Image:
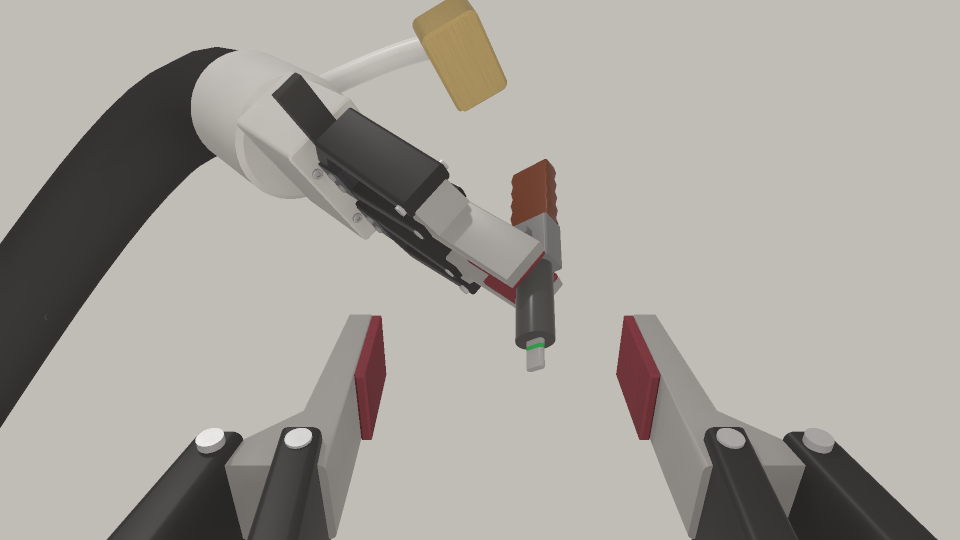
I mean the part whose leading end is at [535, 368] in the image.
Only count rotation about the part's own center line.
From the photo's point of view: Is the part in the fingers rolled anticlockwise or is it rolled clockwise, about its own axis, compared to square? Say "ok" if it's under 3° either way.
anticlockwise
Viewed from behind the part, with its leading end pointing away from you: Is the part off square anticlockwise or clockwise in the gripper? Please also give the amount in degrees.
clockwise, 15.7°
